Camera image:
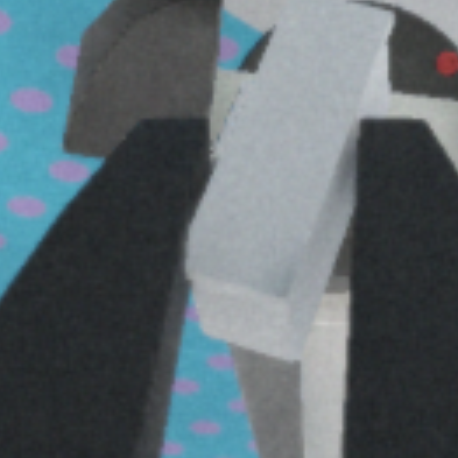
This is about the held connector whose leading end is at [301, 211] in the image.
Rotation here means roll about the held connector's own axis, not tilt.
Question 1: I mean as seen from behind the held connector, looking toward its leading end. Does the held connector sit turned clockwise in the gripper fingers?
yes
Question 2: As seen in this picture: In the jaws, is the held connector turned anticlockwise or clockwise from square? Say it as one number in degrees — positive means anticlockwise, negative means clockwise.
-17
